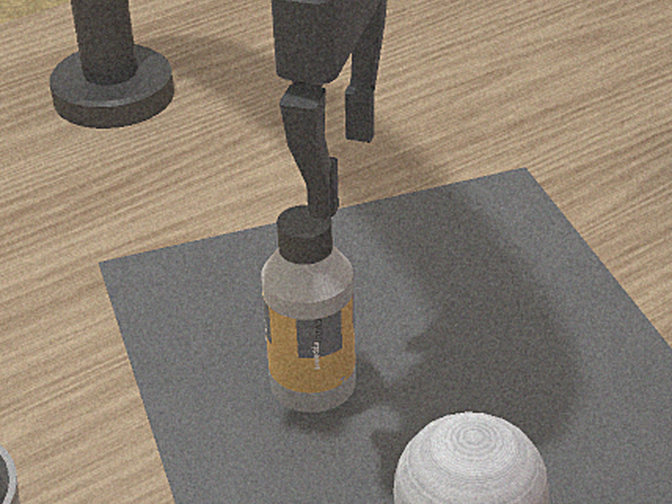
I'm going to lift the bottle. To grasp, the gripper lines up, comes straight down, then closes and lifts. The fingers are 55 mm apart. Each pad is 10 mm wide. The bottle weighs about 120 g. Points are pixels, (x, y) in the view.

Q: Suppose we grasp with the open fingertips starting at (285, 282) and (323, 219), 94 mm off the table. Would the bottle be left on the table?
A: No.
